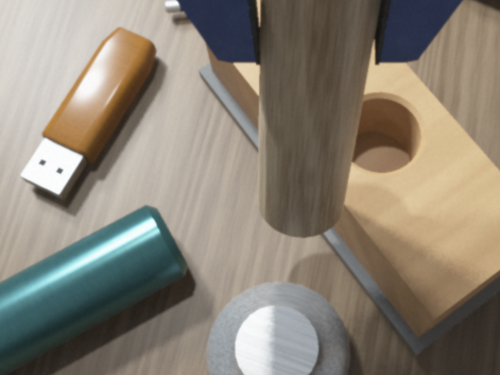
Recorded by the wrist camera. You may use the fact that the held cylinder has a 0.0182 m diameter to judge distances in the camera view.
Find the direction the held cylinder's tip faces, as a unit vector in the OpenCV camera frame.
[-0.06, 0.57, 0.82]
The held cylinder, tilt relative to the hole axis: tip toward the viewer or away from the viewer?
Toward
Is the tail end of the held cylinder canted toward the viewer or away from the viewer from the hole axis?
Away
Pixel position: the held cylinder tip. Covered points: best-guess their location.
(300, 205)
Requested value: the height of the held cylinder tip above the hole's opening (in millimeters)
8
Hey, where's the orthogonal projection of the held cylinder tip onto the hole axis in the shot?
(384, 118)
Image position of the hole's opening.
(380, 133)
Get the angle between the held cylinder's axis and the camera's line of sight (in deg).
33.1
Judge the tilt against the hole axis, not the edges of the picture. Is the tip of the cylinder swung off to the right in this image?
No.
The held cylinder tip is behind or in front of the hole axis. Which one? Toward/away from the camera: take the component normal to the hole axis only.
In front
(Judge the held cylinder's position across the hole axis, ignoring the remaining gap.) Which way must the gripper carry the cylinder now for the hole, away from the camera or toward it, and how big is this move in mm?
Away from the camera, 22 mm.
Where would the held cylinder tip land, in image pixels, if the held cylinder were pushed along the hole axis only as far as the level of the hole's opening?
(300, 216)
